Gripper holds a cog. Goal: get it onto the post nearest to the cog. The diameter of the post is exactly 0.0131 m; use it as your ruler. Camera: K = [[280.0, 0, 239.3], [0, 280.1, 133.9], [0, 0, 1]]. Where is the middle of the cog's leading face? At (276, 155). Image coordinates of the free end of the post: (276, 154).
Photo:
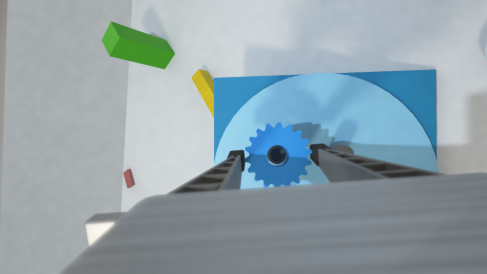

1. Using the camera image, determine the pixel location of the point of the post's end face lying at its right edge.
(283, 154)
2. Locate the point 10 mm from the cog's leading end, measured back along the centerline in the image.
(277, 155)
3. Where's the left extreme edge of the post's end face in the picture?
(269, 154)
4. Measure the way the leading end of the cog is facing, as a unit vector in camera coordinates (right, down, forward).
[0.07, 0.05, 1.00]
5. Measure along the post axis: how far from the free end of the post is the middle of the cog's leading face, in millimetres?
Unclear when looking along the axis: about 0 to 19 mm. A look from the side would help.
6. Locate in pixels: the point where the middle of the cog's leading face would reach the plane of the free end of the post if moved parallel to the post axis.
(276, 155)
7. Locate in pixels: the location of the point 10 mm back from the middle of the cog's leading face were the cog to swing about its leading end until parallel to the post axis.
(276, 156)
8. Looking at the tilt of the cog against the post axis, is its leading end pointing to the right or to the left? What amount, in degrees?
Left, 6 degrees
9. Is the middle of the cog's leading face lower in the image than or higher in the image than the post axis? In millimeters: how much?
Lower, 0.1 mm
